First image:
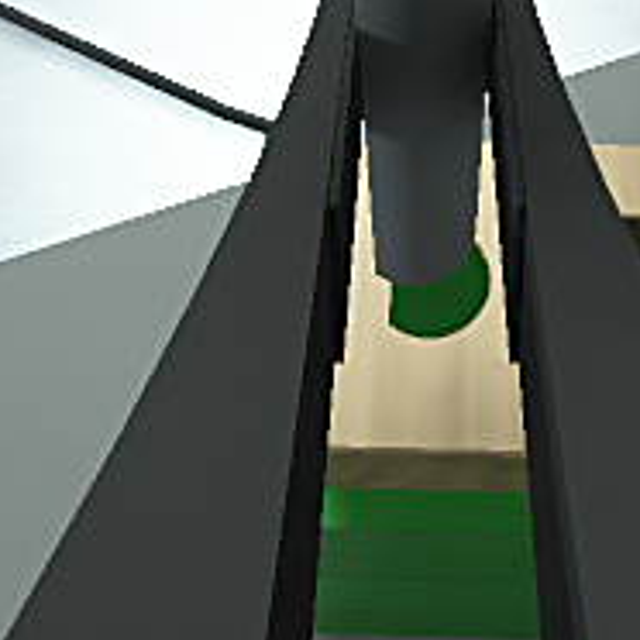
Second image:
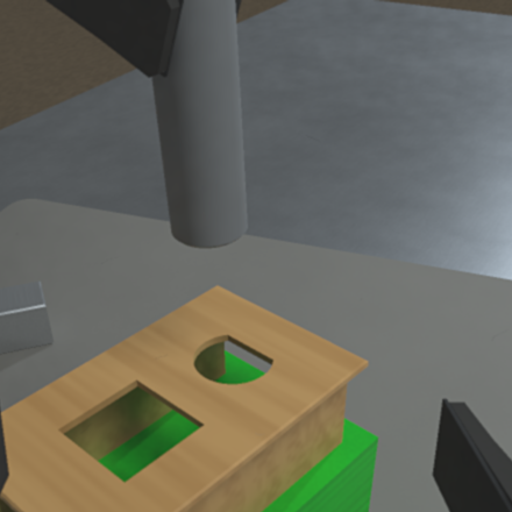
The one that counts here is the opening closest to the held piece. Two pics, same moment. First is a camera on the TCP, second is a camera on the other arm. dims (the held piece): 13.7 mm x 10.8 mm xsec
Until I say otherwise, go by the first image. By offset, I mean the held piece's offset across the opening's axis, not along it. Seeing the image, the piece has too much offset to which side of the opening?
The left
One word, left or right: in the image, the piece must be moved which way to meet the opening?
right
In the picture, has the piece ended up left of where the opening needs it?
Yes
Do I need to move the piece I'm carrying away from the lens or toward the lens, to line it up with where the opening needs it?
I need to move it away from the lens.
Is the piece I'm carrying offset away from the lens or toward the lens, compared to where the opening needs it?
It's offset toward the lens.
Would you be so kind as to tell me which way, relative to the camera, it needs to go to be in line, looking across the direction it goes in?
Away from the camera
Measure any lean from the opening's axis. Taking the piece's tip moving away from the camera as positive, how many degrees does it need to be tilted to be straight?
-2°
